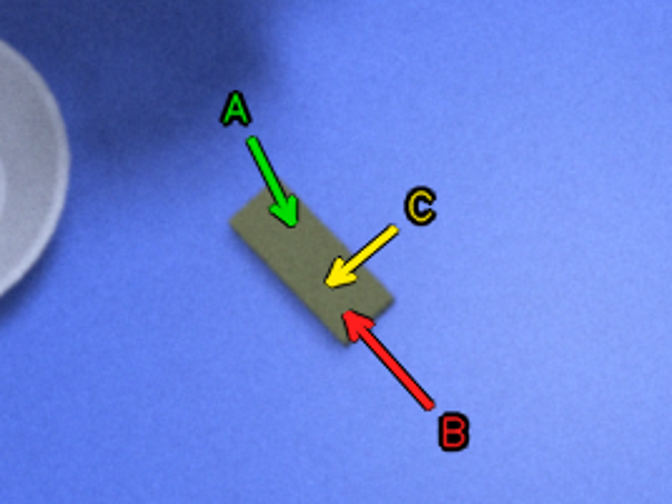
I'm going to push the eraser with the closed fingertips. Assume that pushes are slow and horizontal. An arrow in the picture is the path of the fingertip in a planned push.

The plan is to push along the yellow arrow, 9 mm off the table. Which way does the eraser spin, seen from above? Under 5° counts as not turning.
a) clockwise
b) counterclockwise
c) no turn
a
